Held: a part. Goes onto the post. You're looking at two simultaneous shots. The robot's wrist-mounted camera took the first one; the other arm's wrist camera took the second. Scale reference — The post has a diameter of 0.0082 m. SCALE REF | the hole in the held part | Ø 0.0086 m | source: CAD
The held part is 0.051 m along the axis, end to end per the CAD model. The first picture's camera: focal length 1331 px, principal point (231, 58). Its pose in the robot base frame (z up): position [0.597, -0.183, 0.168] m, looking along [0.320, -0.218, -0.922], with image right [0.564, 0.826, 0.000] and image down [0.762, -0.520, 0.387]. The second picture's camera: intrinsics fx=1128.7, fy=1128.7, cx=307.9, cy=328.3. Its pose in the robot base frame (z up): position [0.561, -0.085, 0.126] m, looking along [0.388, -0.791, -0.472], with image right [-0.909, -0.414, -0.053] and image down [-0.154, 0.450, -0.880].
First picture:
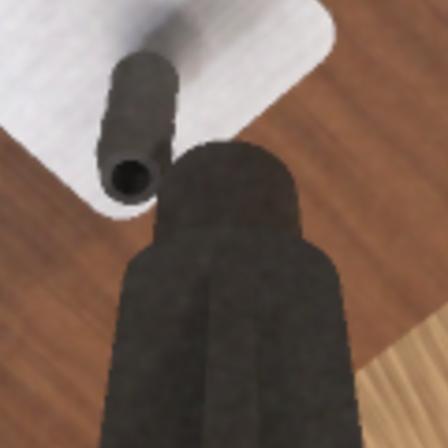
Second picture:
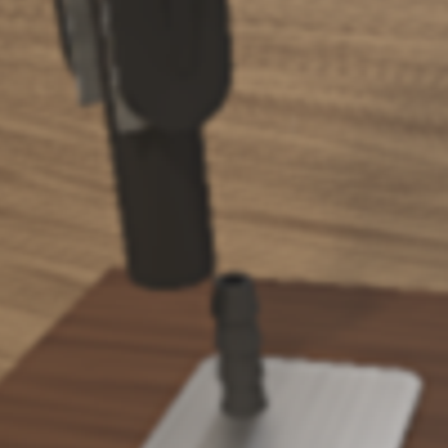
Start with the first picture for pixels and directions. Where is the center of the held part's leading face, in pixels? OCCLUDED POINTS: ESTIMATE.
(227, 201)

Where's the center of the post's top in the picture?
(130, 177)

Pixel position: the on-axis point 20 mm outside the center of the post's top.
(115, 284)

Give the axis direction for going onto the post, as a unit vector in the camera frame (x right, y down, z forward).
[0.00, -0.39, 0.92]

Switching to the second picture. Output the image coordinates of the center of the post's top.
(232, 279)

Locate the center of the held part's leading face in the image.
(172, 272)

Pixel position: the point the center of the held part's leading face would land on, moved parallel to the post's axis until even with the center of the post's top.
(175, 295)

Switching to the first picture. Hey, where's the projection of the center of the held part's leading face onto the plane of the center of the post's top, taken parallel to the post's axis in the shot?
(227, 182)

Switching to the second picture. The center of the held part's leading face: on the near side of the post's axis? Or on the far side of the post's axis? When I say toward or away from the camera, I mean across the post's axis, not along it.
Near side

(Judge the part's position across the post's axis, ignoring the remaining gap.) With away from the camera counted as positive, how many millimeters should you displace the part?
3.6 mm

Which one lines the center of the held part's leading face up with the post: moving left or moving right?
Right

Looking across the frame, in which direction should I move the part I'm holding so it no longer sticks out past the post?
To the right.
